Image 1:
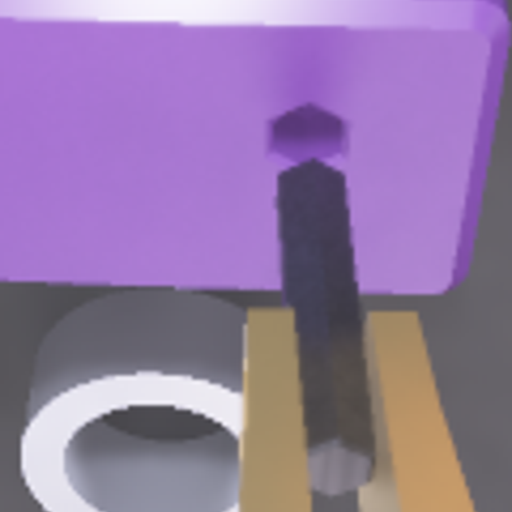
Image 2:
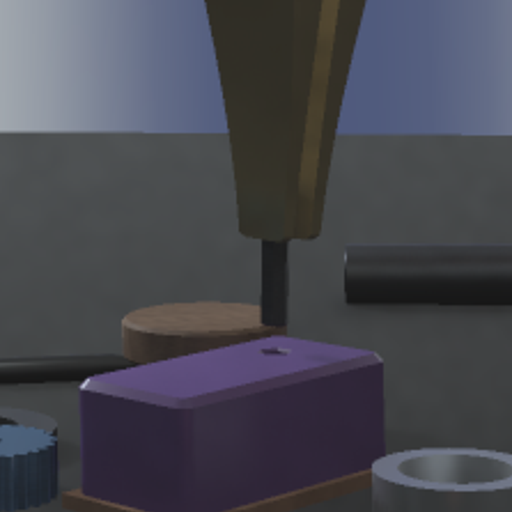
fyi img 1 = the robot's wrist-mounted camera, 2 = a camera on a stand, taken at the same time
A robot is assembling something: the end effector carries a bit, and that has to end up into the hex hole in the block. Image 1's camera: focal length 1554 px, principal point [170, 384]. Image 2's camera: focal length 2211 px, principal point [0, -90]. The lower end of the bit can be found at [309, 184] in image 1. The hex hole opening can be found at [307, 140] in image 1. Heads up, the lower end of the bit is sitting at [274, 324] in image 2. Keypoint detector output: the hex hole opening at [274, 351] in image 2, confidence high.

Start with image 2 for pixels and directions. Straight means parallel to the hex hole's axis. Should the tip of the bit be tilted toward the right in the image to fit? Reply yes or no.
yes

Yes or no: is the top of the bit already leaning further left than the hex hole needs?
no

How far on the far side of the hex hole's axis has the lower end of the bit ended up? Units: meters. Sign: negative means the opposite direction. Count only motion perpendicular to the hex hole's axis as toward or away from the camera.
0.000

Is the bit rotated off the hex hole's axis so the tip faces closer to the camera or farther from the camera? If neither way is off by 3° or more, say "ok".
ok

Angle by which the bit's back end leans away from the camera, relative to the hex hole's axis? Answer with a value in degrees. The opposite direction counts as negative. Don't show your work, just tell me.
2
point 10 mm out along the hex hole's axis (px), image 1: [308, 215]
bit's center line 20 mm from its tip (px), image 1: [324, 354]
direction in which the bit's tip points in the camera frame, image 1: [0.00, -0.74, 0.68]
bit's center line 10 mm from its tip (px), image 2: [275, 280]
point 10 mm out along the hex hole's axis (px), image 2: [273, 307]
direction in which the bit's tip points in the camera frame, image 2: [-0.02, 1.00, -0.03]
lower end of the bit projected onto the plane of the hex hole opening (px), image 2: [275, 351]
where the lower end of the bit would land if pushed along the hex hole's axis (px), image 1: [309, 140]
